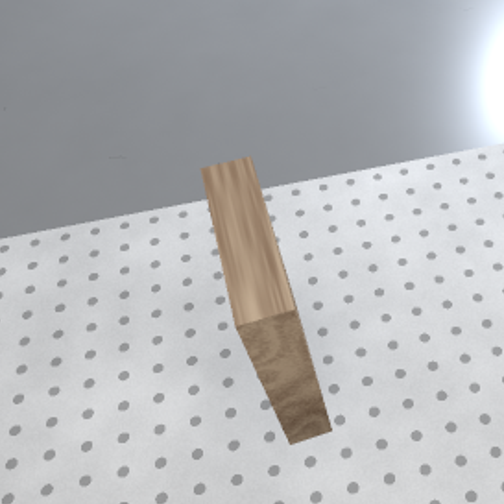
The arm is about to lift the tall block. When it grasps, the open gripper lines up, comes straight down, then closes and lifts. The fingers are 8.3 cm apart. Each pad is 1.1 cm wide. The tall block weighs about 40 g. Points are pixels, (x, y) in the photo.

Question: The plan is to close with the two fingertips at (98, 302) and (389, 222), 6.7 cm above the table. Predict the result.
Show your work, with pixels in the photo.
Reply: Way in: clear.
The fingers overlap it by 1.0 cm from their tips.
Width at the pads: 1.4 cm
Once gripped, the pads press on it head-on.
Weight: about 40 g
Center of mass: (271, 310), 0.1 cm horizontally from the middle of where it's gripped
The pads can hold that.
Answer: It's held firmly, and lifts cleanly.
